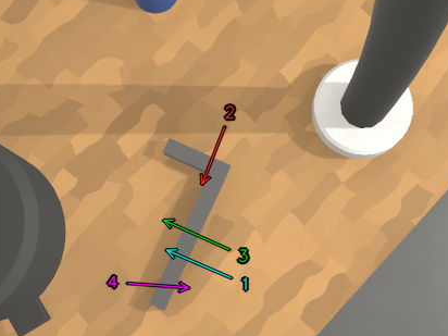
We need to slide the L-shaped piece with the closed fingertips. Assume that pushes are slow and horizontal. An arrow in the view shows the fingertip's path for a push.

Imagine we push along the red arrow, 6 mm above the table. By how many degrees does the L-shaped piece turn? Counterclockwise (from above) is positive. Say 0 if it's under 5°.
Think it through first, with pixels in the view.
The push goes from (224, 126) to (202, 184).
In the view, it goes mostly down.
The center of mass is at (190, 214).
The push's line passes through the center of mass.
Pushing down, through the center of mass, slides it with almost no turn.
Answer: 0
